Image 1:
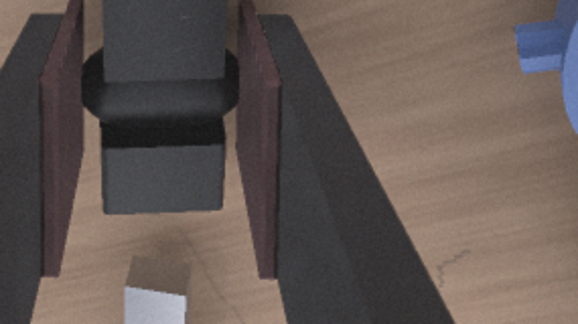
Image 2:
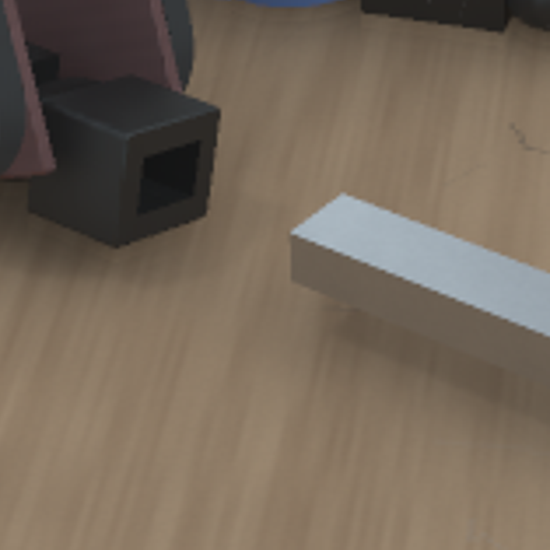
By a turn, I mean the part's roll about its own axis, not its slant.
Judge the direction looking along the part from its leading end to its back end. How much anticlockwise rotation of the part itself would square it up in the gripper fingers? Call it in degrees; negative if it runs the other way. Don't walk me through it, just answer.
4

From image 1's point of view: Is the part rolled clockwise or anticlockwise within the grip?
anticlockwise

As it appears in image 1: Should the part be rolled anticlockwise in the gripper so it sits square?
no
